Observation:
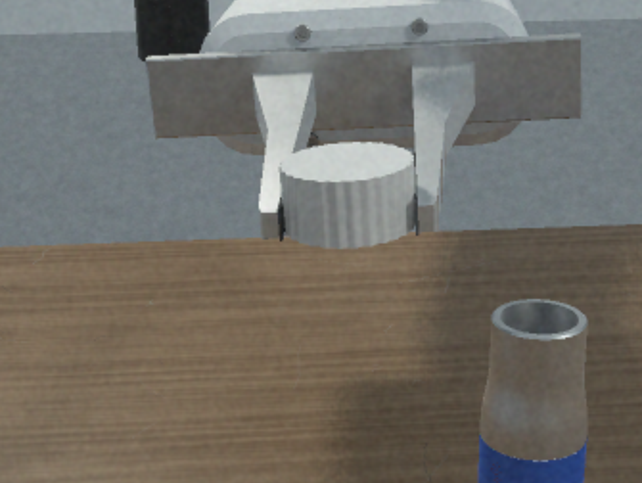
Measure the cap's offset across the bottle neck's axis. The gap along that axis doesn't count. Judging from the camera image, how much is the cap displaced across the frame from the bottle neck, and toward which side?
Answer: 41 mm toward the left
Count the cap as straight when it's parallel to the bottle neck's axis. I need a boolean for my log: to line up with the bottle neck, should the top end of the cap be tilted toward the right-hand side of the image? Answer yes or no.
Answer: yes
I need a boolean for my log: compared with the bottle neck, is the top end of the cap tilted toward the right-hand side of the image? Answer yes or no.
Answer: no
